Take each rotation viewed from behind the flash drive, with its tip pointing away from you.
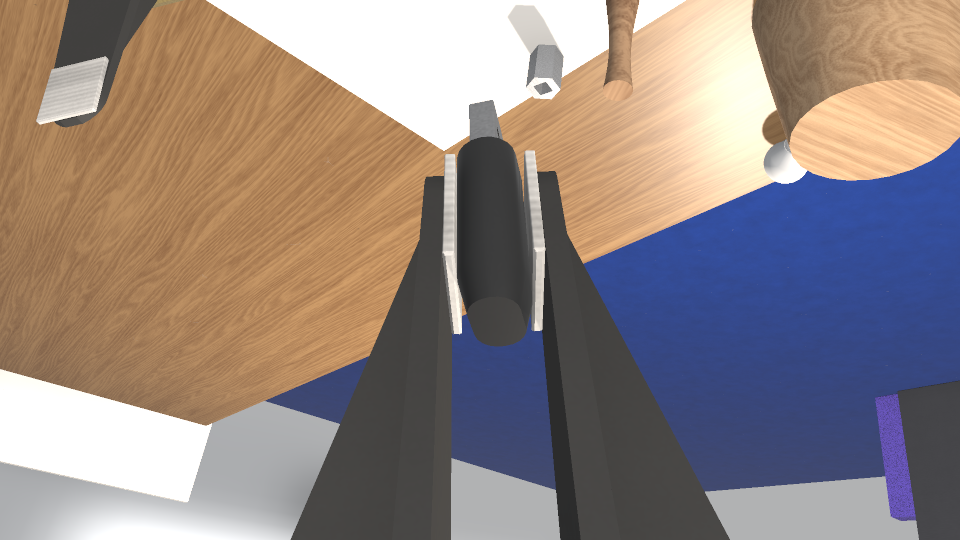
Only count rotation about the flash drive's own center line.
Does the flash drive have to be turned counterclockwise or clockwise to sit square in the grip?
Clockwise
